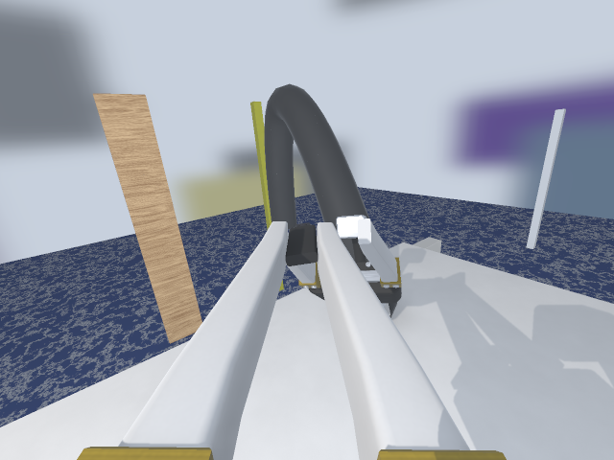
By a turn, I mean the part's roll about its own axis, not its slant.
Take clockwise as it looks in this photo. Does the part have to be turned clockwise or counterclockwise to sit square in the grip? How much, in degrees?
Clockwise, 11.3°
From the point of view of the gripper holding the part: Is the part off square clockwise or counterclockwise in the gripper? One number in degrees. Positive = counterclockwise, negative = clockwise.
11.3
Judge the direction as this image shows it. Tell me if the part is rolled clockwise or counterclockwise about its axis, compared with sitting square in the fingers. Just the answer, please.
Counterclockwise
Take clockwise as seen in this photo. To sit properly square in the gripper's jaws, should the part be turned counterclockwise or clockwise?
Clockwise
